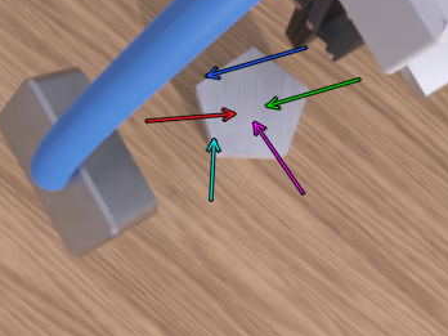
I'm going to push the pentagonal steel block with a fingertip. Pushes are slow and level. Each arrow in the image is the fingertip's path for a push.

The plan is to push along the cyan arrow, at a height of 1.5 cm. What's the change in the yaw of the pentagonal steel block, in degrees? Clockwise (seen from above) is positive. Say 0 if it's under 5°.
18
